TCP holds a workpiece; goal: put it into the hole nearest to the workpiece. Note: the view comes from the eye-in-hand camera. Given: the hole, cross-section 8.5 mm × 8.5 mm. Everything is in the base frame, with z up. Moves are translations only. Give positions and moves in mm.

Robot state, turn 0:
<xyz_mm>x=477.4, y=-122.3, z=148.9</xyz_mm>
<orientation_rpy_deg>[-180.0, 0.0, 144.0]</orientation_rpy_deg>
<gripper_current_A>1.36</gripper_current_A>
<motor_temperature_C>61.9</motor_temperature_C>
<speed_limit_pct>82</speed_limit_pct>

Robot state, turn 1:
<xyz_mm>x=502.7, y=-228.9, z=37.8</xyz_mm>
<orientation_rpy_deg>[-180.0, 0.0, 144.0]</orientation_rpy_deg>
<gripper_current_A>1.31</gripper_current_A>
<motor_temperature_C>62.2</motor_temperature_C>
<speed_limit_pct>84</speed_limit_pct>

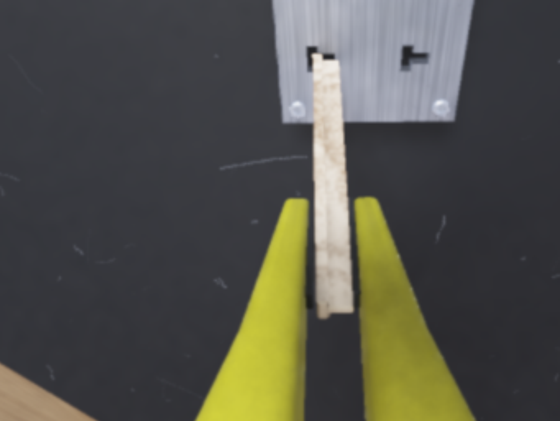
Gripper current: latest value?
1.31 A
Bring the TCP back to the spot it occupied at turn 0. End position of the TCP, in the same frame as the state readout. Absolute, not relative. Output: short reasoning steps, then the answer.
Now at x=502.7, y=-228.9, z=37.8
Move by x=-25.3, y=106.6, z=111.1
x: 502.7 - 25.3 = 477.4
y: -228.9 + 106.6 = -122.3
z: 37.8 + 111.1 = 148.9
So: x=477.4, y=-122.3, z=148.9
